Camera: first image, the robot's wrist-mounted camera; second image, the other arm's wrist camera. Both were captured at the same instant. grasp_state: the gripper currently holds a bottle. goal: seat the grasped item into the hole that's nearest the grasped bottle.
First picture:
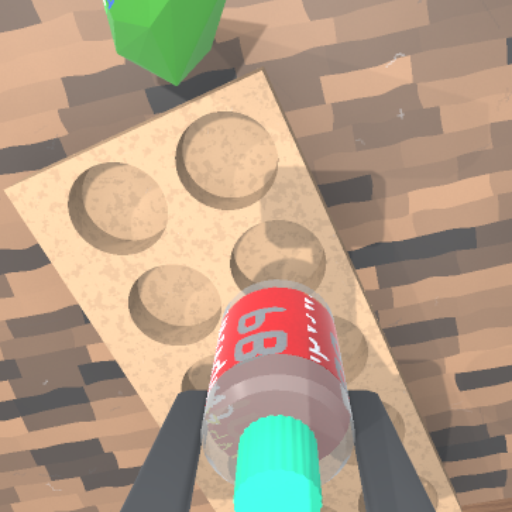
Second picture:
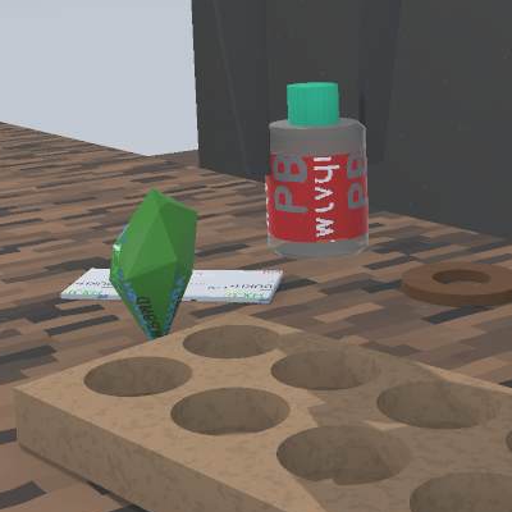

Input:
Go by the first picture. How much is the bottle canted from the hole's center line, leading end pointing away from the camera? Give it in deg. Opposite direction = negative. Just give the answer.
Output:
0

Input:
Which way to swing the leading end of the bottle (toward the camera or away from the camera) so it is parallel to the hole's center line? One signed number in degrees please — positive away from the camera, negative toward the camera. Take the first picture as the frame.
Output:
0
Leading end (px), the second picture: (318, 249)
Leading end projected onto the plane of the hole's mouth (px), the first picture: (277, 260)
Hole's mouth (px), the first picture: (278, 264)
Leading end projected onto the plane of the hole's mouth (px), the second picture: (323, 367)
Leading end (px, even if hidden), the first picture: (277, 325)
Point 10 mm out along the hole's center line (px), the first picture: (278, 278)
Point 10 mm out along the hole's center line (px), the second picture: (324, 339)
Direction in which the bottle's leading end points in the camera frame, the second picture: [0.05, 0.99, 0.09]
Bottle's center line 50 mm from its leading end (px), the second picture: (312, 92)
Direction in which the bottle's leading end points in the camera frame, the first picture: [0.00, -0.30, 0.95]
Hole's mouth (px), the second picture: (325, 369)
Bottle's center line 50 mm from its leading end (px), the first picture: (277, 490)
